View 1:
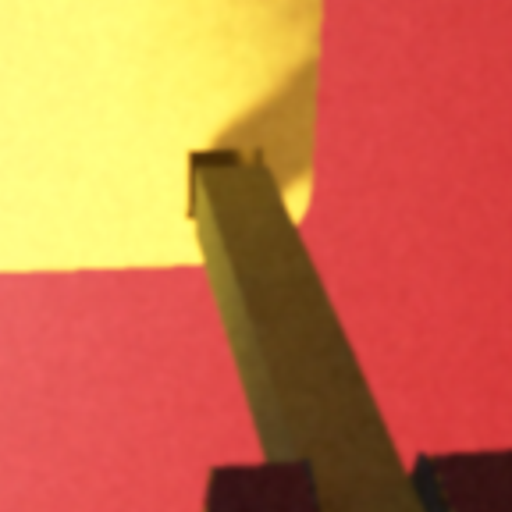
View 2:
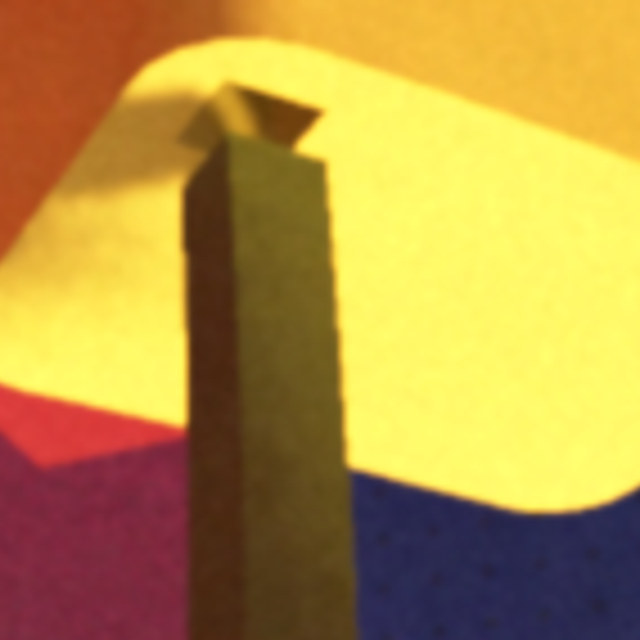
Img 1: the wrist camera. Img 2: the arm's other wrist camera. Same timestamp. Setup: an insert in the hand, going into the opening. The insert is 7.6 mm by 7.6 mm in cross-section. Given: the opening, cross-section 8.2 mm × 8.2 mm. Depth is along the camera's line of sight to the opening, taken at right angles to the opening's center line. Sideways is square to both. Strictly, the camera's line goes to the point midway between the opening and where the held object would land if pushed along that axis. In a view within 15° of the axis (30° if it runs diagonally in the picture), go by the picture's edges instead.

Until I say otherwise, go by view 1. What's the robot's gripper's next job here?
It's lined up and straight, so slide it straight in.

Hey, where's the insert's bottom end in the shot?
(230, 200)

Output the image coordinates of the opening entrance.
(224, 184)

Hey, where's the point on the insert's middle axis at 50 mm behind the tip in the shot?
(334, 474)

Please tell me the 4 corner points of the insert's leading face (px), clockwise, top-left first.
(195, 167), (268, 165), (265, 232), (193, 234)

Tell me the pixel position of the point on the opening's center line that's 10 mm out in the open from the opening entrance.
(240, 224)

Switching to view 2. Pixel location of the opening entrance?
(250, 126)

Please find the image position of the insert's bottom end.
(252, 174)

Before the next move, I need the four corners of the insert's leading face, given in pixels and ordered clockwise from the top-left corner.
(228, 130), (328, 159), (275, 215), (179, 189)

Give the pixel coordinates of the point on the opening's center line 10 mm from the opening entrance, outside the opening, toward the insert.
(256, 244)

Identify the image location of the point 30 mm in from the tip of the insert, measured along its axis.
(270, 574)

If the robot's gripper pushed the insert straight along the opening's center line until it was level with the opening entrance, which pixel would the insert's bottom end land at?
(250, 126)

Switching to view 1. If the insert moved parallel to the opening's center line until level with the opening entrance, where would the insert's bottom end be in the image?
(224, 184)
